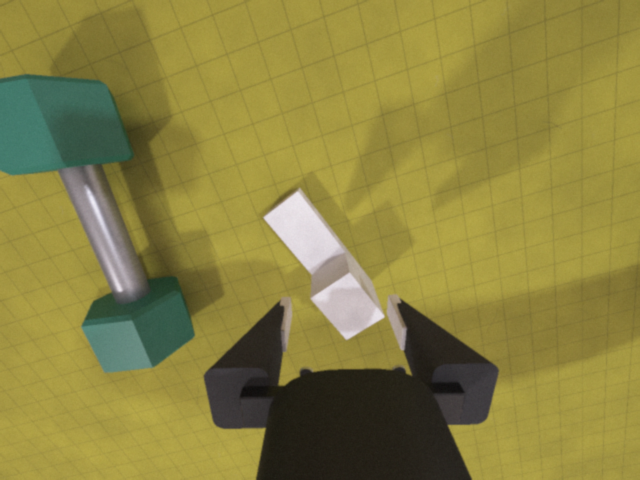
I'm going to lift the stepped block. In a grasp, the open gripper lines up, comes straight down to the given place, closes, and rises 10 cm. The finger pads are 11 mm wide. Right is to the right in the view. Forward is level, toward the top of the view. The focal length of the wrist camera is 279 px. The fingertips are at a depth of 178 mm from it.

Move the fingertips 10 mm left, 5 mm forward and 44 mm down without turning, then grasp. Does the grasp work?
No.

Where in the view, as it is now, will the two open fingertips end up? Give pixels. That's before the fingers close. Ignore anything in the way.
[283, 269] and [362, 268]

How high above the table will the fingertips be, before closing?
28 mm
